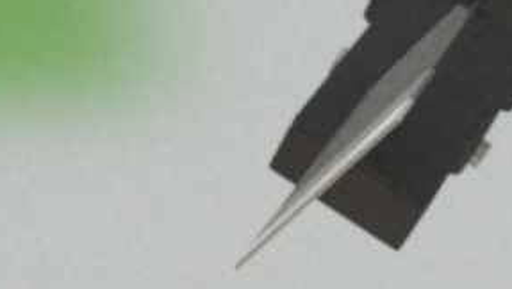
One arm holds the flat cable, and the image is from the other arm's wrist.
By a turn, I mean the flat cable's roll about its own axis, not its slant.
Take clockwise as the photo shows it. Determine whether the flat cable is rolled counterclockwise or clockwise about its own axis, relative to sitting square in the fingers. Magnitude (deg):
clockwise, 13 degrees
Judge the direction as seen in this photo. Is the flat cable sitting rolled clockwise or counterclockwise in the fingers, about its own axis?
clockwise
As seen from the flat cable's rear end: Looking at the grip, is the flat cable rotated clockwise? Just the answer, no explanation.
no
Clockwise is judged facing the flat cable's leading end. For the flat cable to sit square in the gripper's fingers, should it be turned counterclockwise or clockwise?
counterclockwise
